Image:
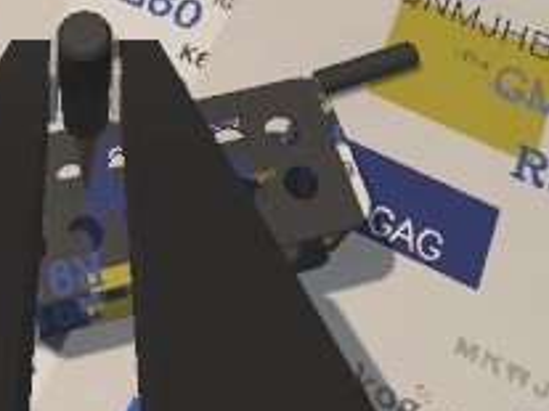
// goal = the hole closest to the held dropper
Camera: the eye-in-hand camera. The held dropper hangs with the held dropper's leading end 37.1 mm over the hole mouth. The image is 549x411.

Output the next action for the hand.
It's lined up and straight, so guide it straight in.
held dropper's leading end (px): x=85, y=188
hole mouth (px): x=85, y=234
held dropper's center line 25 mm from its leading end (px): x=85, y=153
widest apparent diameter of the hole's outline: 36 px
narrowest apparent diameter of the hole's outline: 36 px
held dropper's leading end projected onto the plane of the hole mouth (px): x=85, y=230
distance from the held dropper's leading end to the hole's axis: 1 mm
